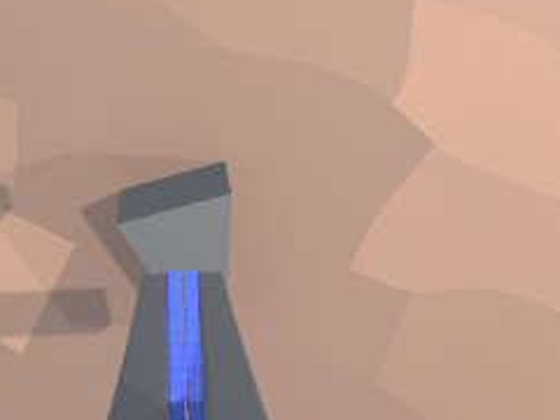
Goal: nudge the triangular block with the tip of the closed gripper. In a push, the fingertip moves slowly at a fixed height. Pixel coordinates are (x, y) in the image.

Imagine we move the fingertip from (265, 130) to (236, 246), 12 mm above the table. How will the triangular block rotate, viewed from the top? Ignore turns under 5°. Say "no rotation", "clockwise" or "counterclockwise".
no rotation
